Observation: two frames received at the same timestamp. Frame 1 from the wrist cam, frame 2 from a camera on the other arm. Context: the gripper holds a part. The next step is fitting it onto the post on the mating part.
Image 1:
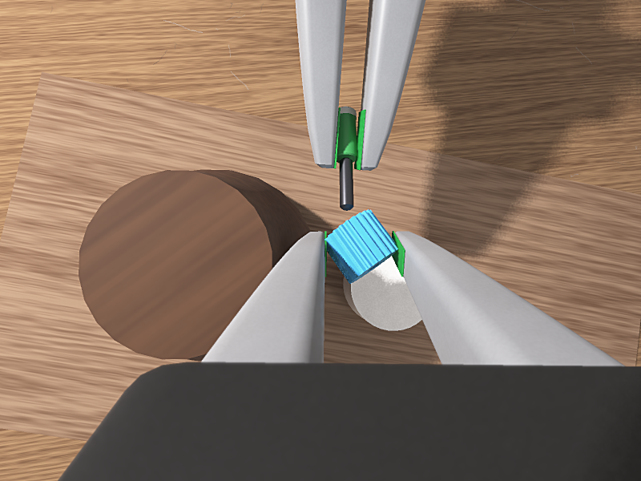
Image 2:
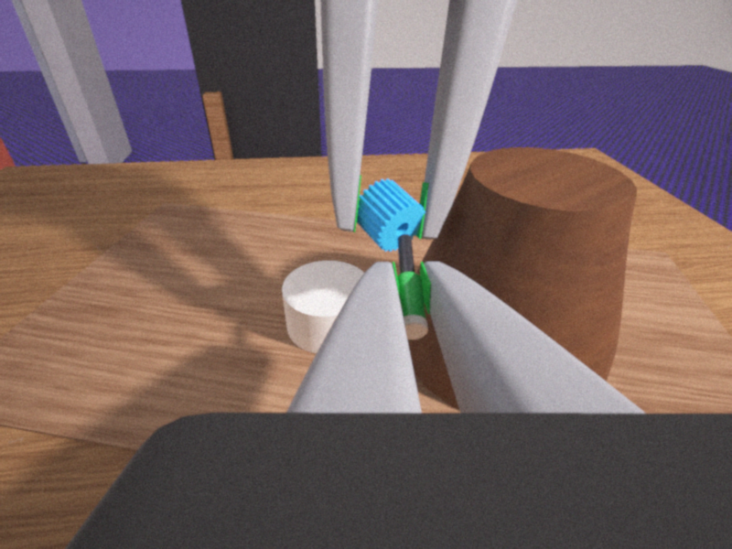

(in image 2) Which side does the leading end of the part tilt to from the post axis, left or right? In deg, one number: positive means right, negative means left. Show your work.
Leading end at (402, 229)
20 mm back along its center line: (377, 204)
If it were straight, that would be at (400, 201)
The difference has a component of 22.2 px left
At about 2.03 px/mm, that's 22.2 / 2.03 = 10.9 mm
Its back end leans asin(10.9 / 20) = 33° that way, so its leading end points right
Answer: 33

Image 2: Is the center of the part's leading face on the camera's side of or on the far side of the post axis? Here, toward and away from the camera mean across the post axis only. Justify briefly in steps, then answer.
Image 2: leading end at (402, 229), post at (404, 237)
Image 1: leading end at (346, 228), post at (346, 209)
Let g be the gap along the axis, d the offset away from image 2's camera, and s the offset to the right in image 2
s ≈ -0.5 mm
In image 2 it looks 3.9 mm out along the axis: 0.69 g - 0.72 d = 3.9
In image 1 it looks 8.6 mm out along the axis: 0.94 g + 0.33 d - 0.11 s = 8.6
Solving: g = 8.2 mm, d = 2.5 mm
Answer: far side

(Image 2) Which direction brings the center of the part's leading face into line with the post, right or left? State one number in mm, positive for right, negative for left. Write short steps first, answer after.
Leading end at (402, 229), post at (404, 237)
Gap along the axis ≈ 8.2 mm
Pushed straight on, it lands at (403, 241)
Its miss has a component of 1.2 px left
Scale that way ≈ 2.23 px/mm
Offset = 1.2 / 2.23 = 0.5 mm
Answer: 0.5

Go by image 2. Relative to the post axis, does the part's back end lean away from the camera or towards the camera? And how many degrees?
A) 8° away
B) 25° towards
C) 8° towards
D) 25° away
C

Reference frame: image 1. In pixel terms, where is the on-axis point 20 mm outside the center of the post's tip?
(347, 251)

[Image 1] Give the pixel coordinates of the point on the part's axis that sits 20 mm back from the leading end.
(372, 263)

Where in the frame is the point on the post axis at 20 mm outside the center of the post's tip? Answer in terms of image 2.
(401, 208)

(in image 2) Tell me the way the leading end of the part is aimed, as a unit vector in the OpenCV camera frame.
[0.55, 0.66, -0.52]

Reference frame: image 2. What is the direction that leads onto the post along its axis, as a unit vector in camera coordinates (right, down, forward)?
[-0.01, 0.76, -0.65]

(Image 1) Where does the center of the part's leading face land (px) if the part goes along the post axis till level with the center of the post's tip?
(346, 211)
